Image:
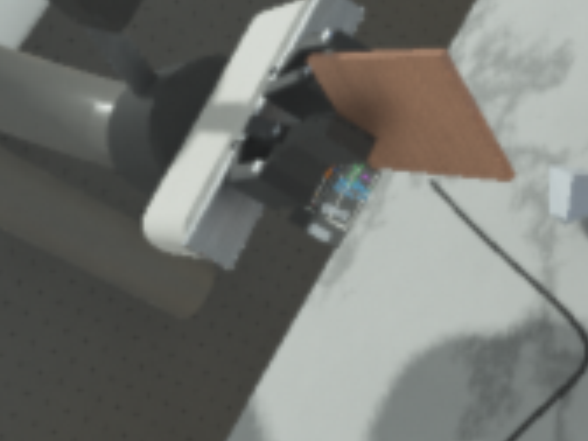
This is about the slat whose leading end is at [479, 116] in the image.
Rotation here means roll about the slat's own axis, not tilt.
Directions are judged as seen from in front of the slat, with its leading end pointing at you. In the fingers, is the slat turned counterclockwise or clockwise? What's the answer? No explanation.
clockwise
